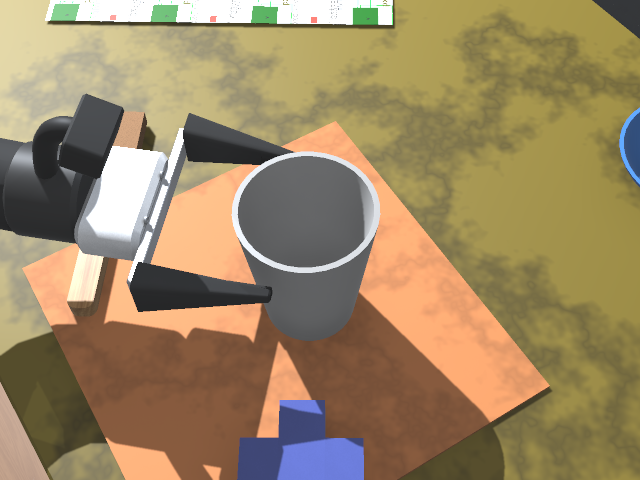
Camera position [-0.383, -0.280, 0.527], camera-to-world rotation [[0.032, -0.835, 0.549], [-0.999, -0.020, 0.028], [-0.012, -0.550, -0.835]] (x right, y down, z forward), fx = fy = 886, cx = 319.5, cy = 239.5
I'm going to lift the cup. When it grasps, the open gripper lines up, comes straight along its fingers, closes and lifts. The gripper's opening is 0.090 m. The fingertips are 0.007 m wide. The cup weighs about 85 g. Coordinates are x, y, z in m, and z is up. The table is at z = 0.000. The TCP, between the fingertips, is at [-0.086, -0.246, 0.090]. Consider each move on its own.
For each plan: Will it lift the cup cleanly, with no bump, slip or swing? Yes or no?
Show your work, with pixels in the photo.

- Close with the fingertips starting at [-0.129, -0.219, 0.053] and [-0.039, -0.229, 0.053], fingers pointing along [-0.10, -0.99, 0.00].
Open fingertips: [243, 317] and [267, 198]
Their height above the table: 0.053 m
Way in: clear.
The fingers overlap it by 0.003 m from their tips.
They only catch its edge, so the first finger pushes it aside.
Answer: No

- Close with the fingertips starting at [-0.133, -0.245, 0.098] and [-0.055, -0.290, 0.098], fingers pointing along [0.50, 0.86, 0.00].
Open fingertips: [281, 285] and [362, 176]
Their height above the table: 0.098 m
Way in: clear.
The fingers overlap it by 0.030 m from their tips.
Width at the pads: 0.079 m
Once gripped, the pads press on it about 20° from head-on.
Weight: about 85 g
Center of mass: [308, 261]
The pads can hold that.
Answer: Yes

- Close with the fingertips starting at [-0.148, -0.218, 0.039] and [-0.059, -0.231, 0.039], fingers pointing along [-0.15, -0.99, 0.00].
Open fingertips: [240, 355] and [271, 234]
Their height above the table: 0.039 m
Way in: the body of the gripper hits the paintbrush at [72, 277].
Answer: No

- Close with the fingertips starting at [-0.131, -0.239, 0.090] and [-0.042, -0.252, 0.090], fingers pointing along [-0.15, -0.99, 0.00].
Open fingertips: [272, 289] and [301, 166]
Their height above the table: 0.090 m
Way in: clear.
The fingers overlap it by 0.030 m from their tips.
Width at the pads: 0.077 m
Once gripped, the pads press on it about 20° from head-on.
Weight: about 85 g
Center of mass: [308, 261]
The pads can hold that.
Answer: Yes

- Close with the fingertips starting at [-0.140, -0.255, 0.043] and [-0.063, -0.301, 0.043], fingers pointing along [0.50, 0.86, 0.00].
Open fingertips: [302, 343] and [376, 237]
Their height above the table: 0.043 m
Way in: clear.
The fingers overlap it by 0.010 m from their tips.
They meet a corner or a slope.
That's too steep for friction to hold.
Answer: No

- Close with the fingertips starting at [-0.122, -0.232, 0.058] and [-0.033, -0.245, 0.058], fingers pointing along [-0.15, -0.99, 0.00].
Open fingertips: [264, 303] and [293, 186]
Their height above the table: 0.058 m
Way in: clear.
The fingers overlap it by 0.018 m from their tips.
They meet a corner or a slope.
That's too steep for friction to hold.
Answer: No

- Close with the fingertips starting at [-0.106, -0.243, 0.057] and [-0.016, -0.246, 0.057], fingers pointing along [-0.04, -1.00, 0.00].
Open fingertips: [283, 282] and [295, 167]
Their height above the table: 0.057 m
Way in: a finger hits the cup at [256, 279].
Answer: No
